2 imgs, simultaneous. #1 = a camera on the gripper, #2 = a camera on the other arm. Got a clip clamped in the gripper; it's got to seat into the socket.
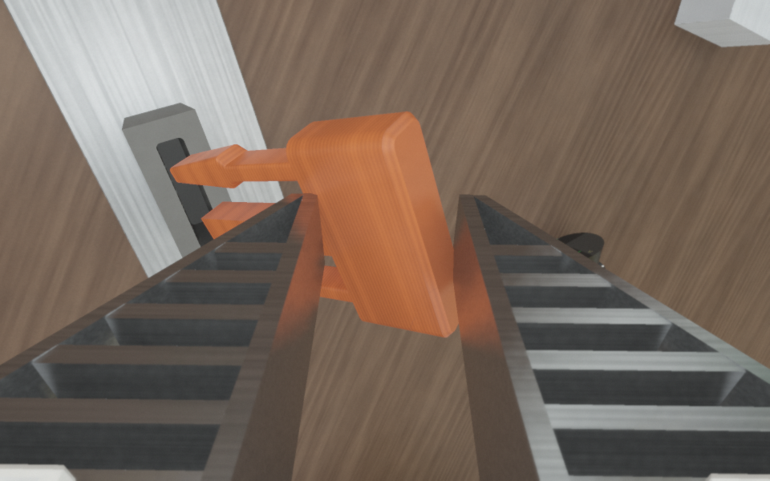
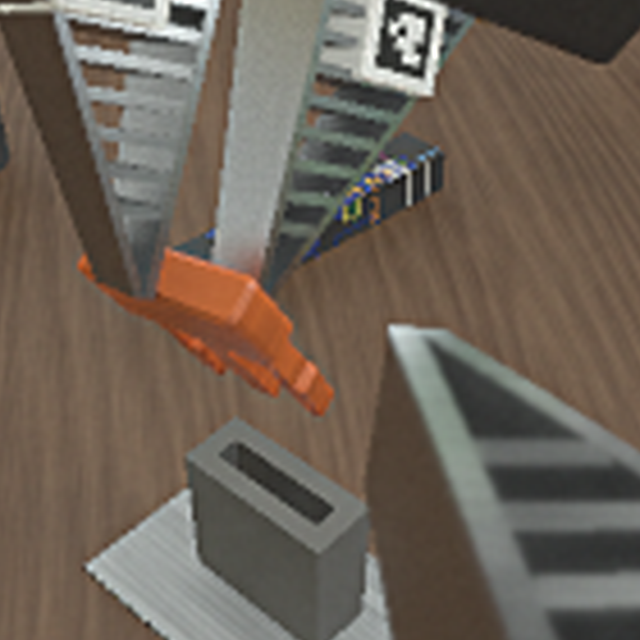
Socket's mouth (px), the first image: [193, 198]
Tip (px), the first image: [218, 222]
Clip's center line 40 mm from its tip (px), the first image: [397, 234]
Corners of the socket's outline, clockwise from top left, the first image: [154, 144], [182, 136], [228, 246], [204, 255]
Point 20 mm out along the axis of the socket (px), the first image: [204, 219]
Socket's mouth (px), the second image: [275, 481]
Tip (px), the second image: [271, 381]
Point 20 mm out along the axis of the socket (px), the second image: [272, 415]
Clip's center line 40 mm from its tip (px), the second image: [177, 289]
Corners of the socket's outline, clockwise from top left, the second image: [216, 454], [236, 439], [337, 508], [316, 526]
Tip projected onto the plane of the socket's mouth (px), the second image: [276, 490]
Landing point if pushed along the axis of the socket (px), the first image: [197, 188]
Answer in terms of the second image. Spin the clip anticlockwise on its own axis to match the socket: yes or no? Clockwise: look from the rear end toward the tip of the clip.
No
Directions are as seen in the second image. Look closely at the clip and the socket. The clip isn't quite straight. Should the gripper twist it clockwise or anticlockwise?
clockwise
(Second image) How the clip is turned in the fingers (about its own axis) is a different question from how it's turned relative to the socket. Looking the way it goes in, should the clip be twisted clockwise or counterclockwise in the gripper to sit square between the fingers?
It should be twisted clockwise in the gripper.
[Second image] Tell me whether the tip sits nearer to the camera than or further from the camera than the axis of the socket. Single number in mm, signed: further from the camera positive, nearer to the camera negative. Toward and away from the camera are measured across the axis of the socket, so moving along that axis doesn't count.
-2.6
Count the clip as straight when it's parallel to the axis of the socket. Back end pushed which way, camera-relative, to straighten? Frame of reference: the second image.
Away from the camera.
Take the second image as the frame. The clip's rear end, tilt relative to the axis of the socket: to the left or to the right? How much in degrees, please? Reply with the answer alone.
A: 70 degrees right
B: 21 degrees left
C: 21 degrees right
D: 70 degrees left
B
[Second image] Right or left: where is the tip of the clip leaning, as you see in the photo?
right
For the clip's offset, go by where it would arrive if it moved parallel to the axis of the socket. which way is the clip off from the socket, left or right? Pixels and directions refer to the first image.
right
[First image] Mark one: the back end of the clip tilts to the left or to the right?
right
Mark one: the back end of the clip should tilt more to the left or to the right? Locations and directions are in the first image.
left
